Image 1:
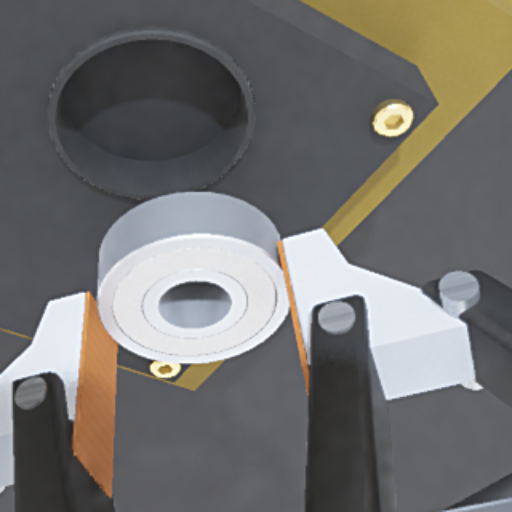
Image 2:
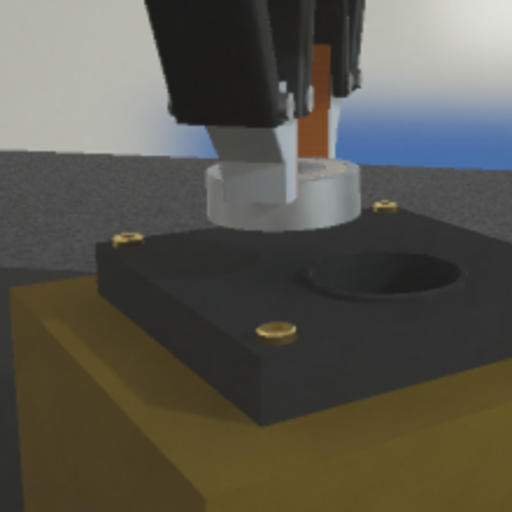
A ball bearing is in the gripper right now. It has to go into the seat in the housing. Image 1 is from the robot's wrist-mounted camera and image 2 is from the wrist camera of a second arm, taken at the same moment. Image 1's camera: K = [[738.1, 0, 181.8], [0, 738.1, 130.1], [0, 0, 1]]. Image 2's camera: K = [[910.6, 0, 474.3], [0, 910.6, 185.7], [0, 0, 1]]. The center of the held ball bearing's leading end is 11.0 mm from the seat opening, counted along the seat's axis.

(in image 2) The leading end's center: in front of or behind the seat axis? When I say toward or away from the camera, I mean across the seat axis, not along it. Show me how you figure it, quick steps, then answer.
Image 2: leading end at (285, 213), seat at (386, 271)
Image 1: leading end at (191, 260), seat at (152, 123)
Let g be the gap along the axis, d the offset away from image 2's camera, and s the offset to the right in image 2
s ≈ -19.9 mm
In image 2 it looks 11.5 mm out along the axis: 0.96 g + 0.28 d + 0.02 s = 11.5
In image 1 it looks 5.7 mm across the axis (right is positive): -0.87 d - 0.49 s = 5.7
Solving: g = 11.0 mm, d = 4.7 mm
Answer: behind

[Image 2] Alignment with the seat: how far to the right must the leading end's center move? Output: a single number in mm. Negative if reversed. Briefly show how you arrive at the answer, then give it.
Leading end at (285, 213), seat at (386, 271)
Gap along the axis ≈ 11.0 mm
Pushed straight in, it lands at (285, 266)
Its miss has a component of 100.1 px to the left
Scale that way ≈ 5.02 px/mm
Offset = 100.1 / 5.02 = 19.9 mm
Answer: 19.9
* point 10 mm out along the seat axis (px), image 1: (153, 163)
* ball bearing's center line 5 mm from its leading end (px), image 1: (193, 283)
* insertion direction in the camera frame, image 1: [-0.05, -0.60, 0.80]
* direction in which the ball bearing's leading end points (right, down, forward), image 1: [-0.06, -0.60, 0.79]
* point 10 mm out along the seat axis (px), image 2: (386, 222)
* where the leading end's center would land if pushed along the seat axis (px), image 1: (187, 213)
